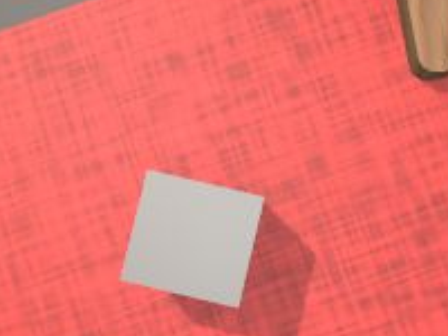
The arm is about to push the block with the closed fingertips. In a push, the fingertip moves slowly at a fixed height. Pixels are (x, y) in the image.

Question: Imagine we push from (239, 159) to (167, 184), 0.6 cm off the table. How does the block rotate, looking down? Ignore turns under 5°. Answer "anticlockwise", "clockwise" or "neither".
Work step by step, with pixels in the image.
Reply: In the image, it goes mostly left.
The center of mass is at (200, 236). Projected to the push's height, it's at (205, 235).
The push's line passes above the center of mass.
Pushing left, above the center of mass, turns it counterclockwise.
Answer: anticlockwise
